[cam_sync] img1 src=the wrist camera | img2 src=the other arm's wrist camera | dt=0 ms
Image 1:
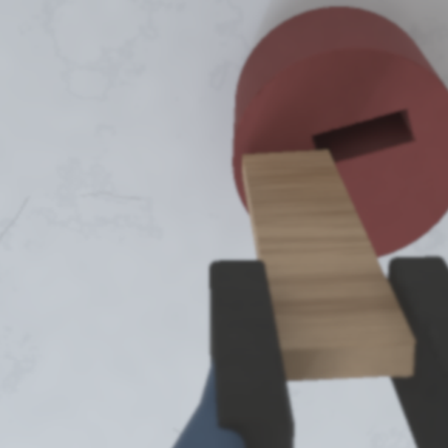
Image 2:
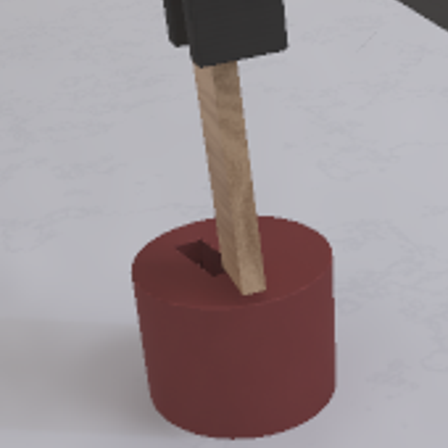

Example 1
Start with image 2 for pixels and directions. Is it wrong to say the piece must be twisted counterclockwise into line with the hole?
No
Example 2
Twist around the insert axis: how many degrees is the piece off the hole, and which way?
15°, clockwise
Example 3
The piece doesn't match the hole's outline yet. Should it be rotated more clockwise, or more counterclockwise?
It should be rotated more counterclockwise.
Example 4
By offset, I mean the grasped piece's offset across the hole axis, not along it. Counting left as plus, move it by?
8.1 mm
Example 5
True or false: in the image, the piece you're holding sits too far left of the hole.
False
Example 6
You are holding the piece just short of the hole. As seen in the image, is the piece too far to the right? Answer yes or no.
Yes
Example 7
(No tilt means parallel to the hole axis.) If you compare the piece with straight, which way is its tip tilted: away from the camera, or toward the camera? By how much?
Toward the camera, 4 degrees
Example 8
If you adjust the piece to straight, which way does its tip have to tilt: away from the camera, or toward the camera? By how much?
Away from the camera, 4 degrees
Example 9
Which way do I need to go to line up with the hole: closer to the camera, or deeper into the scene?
Deeper into the scene.
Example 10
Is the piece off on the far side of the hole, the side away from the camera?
No
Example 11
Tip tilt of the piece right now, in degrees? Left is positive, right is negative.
-2°
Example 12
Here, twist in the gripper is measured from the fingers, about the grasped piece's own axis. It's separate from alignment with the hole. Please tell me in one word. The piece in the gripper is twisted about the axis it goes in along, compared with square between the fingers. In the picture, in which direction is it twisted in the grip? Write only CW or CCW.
CCW
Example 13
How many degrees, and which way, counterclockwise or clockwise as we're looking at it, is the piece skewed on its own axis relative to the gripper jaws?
2 degrees counterclockwise
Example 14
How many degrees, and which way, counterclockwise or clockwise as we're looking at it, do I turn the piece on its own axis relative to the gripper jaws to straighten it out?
2 degrees clockwise
